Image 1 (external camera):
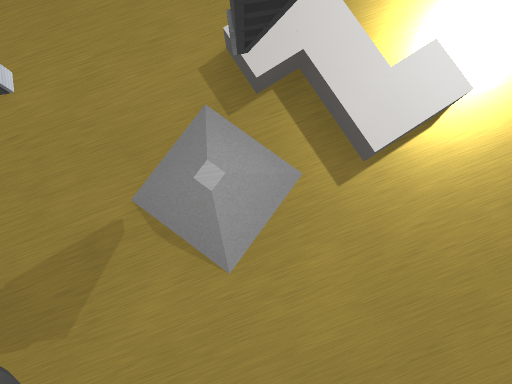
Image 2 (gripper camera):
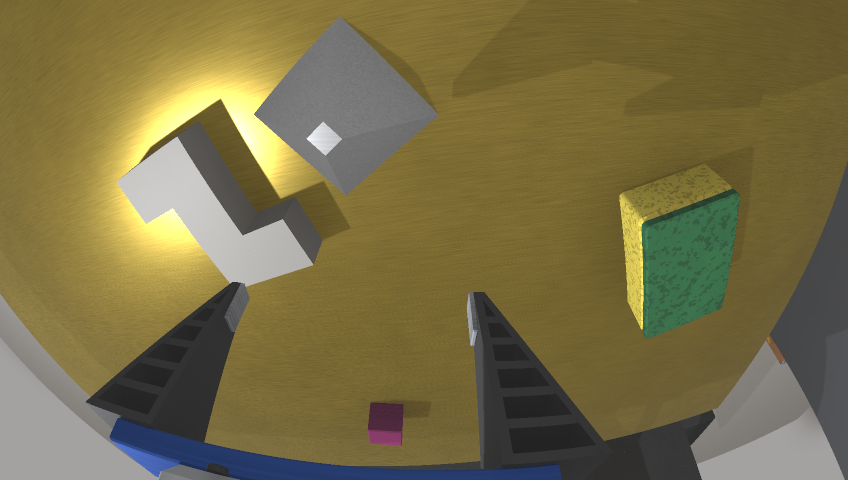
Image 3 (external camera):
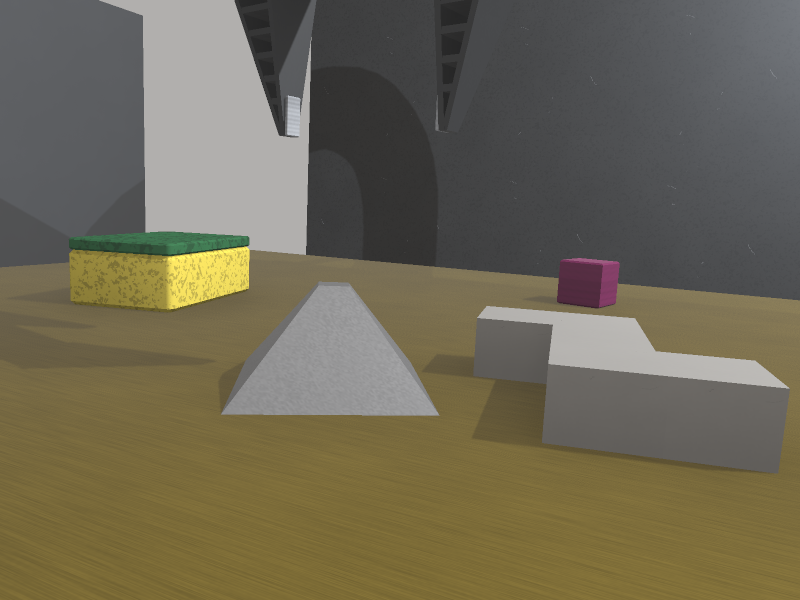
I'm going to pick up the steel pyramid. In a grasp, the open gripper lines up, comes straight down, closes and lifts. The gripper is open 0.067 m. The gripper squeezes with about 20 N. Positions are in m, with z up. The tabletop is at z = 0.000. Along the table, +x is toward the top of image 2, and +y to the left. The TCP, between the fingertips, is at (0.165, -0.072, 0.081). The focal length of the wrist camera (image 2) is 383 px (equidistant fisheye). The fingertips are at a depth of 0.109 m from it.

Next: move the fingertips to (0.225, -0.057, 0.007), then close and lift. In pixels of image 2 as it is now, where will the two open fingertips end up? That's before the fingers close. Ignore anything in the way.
(255, 52) and (419, 44)

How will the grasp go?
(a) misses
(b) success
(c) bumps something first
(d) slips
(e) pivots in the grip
d
